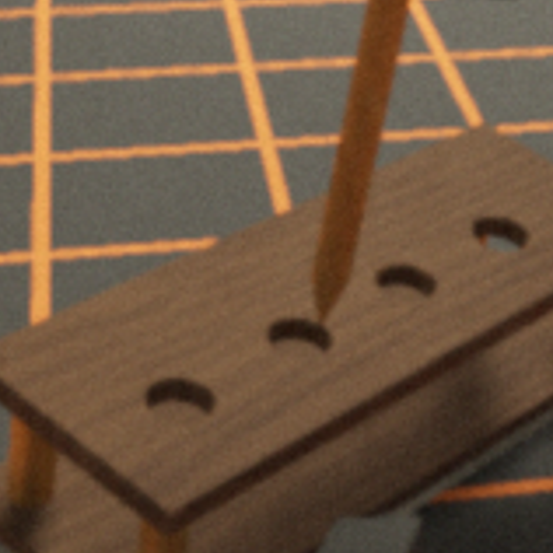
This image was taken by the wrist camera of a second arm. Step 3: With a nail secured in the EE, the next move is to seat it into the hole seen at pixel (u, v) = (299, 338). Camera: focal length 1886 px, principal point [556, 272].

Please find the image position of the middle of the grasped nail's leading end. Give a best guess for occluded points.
[320, 322]
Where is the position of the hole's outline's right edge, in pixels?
[330, 343]
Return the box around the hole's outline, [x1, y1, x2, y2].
[269, 319, 330, 358]
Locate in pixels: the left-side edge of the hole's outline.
[269, 333]
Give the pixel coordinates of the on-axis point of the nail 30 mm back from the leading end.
[372, 78]
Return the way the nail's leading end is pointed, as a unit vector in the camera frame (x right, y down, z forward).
[-0.24, 0.80, 0.55]
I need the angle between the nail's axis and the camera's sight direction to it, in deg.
53 degrees
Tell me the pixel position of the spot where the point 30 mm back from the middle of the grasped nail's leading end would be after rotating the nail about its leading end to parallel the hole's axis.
[363, 77]
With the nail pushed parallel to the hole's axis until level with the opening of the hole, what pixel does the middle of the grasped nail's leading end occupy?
[311, 375]
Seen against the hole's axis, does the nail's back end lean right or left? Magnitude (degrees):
Right, 2 degrees
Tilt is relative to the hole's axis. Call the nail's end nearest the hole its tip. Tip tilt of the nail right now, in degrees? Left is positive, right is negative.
+2°
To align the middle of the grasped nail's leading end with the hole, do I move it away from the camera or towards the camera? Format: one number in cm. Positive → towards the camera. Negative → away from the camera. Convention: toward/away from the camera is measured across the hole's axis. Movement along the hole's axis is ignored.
-0.61
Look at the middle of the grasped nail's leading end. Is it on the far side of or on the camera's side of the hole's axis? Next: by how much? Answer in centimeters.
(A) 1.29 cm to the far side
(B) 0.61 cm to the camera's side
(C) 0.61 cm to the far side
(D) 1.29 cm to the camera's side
B
